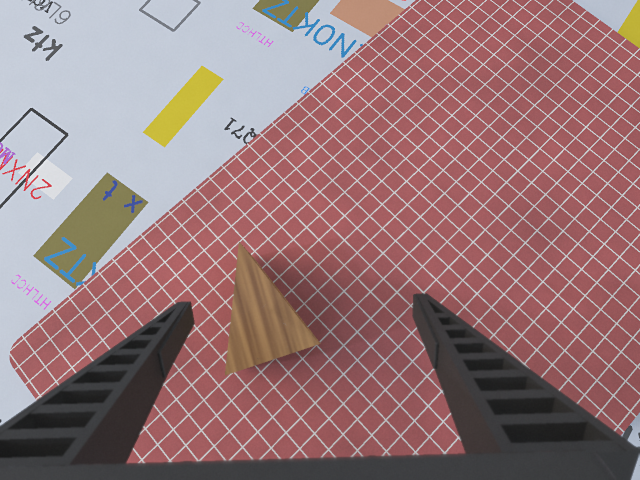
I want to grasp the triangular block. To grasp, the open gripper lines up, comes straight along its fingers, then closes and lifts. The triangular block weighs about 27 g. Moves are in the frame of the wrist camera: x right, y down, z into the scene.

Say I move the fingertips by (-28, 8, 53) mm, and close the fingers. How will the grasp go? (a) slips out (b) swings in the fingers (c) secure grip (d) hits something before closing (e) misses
c
